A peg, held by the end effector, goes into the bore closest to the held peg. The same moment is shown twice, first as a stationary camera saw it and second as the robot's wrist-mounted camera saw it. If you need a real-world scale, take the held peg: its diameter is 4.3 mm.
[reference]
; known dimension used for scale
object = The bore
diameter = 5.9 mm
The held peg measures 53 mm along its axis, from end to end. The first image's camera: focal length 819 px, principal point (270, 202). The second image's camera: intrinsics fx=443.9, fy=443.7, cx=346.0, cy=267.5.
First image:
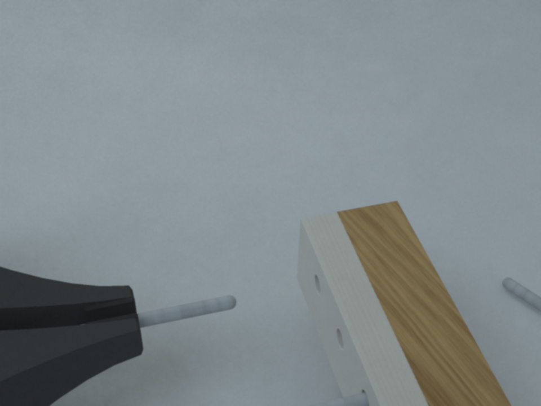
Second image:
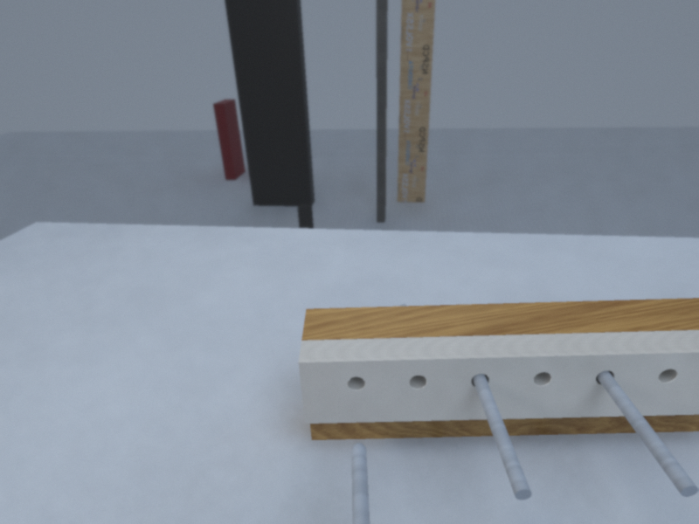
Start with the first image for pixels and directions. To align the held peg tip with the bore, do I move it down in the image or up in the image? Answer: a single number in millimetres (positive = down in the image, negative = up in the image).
-0.1
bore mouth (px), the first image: (317, 284)
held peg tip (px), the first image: (236, 301)
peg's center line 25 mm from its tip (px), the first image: (152, 317)
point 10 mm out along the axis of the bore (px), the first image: (285, 290)
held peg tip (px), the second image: (358, 444)
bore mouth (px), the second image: (356, 383)
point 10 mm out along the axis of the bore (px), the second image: (356, 405)
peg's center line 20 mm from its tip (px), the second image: (360, 510)
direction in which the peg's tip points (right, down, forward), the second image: [0.00, -0.47, 0.88]
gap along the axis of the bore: 25.3 mm
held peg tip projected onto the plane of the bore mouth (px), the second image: (357, 383)
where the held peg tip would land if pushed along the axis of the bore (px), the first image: (317, 284)
